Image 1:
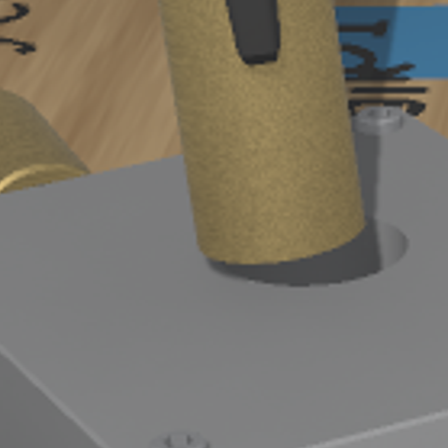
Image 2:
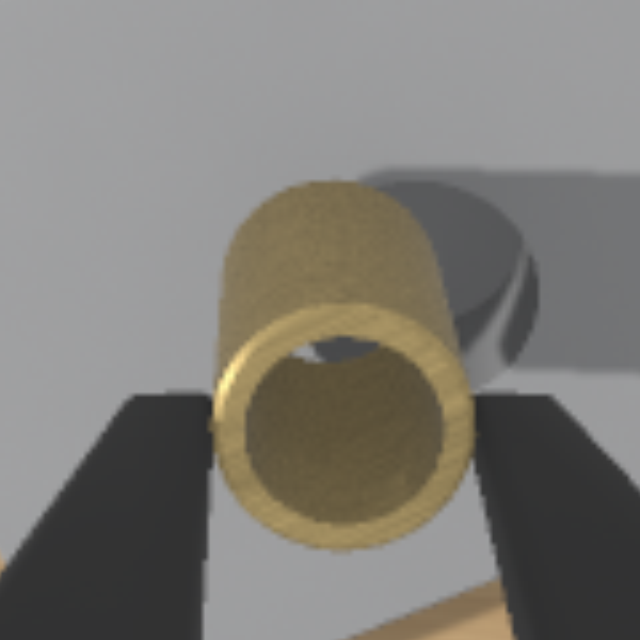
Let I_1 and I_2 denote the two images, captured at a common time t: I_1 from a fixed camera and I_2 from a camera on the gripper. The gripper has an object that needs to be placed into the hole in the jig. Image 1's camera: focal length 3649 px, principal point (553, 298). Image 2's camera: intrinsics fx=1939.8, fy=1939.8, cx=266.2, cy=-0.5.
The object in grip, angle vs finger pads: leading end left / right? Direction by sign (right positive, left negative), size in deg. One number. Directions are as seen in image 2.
0
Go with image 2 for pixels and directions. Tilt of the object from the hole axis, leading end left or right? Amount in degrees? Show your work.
Leading end at (330, 284)
30 mm back along its center line: (343, 425)
If it were straight, that would be at (320, 457)
The difference has a component of 23.5 px right
At about 13.84 px/mm, that's 23.5 / 13.84 = 1.7 mm
Its rear end leans asin(1.7 / 30) = 3° that way, so its leading end points left
So: left, 3°
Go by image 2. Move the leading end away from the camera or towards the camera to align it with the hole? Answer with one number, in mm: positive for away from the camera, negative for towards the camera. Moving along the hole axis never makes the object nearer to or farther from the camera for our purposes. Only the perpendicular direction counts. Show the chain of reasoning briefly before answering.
Image 2: leading end at (330, 284), hole at (416, 294)
Image 1: leading end at (281, 233), hole at (313, 248)
Let g be the gap along the axis, d the offset away from image 2's camera, and s the offset to the right in image 2
s ≈ -7.7 mm
In image 2 it looks -1.1 mm out along the axis: 0.42 g + 0.91 d + 0.05 s = -1.1
In image 1 it looks 1.9 mm out along the axis: 0.92 g - 0.01 d + 0.38 s = 1.9
Solving: g = 5.2 mm, d = -3.2 mm
So: 3.2
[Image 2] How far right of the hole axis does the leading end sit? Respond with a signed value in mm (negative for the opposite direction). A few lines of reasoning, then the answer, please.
Leading end at (330, 284), hole at (416, 294)
Gap along the axis ≈ 5.2 mm
Pushed straight in, it lands at (331, 260)
Its miss has a component of 85.5 px left
Scale that way ≈ 11.13 px/mm
Offset = 85.5 / 11.13 = 7.7 mm
So: -7.7
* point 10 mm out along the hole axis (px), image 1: (308, 167)
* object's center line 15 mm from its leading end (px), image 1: (262, 107)
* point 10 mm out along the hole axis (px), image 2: (419, 343)
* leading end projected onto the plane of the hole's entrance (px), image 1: (284, 275)
